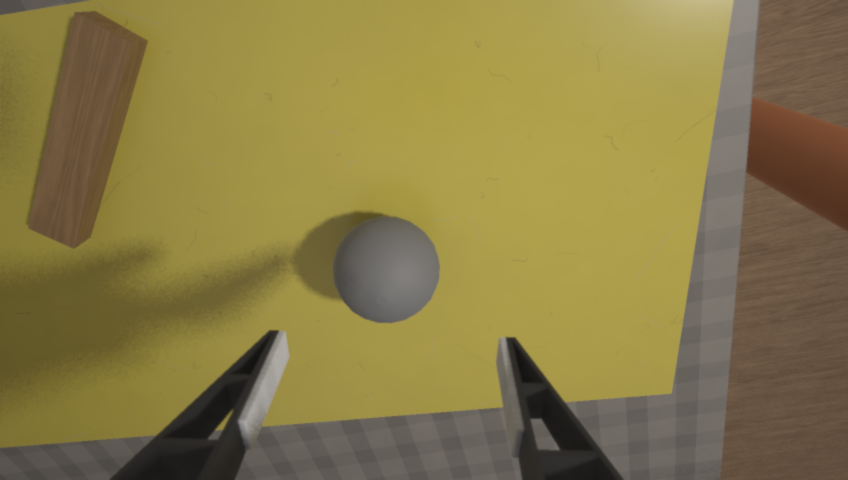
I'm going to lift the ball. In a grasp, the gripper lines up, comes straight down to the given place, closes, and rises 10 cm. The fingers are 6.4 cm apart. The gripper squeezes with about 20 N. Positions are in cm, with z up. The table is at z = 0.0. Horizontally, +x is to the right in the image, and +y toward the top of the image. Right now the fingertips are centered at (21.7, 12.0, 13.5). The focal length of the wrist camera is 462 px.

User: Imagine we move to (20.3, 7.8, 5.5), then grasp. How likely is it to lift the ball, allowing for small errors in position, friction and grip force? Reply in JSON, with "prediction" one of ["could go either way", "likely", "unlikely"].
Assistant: {"prediction": "unlikely"}
